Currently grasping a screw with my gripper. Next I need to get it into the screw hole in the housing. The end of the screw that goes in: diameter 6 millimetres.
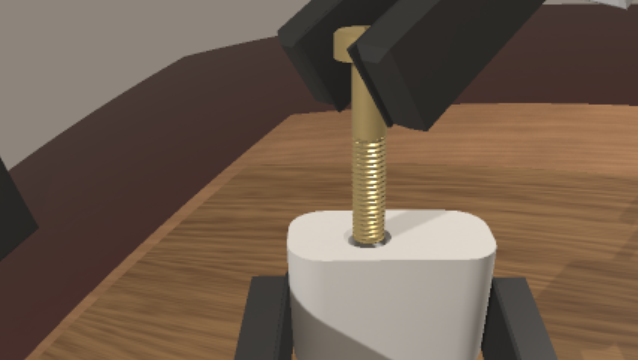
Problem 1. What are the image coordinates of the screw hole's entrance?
(367, 236)
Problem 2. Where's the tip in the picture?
(368, 237)
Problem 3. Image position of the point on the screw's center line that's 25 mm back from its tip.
(369, 103)
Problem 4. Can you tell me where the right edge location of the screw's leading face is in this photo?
(384, 237)
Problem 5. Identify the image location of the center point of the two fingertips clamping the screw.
(342, 84)
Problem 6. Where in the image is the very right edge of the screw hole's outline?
(386, 237)
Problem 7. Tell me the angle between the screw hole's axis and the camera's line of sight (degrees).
62°
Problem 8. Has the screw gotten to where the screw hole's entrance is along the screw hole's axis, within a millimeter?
yes
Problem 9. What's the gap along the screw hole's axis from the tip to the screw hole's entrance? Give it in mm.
0.2 mm
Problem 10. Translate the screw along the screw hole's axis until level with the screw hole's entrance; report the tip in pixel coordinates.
(368, 237)
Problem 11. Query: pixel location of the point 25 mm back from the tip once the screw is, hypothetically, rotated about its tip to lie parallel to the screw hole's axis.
(370, 104)
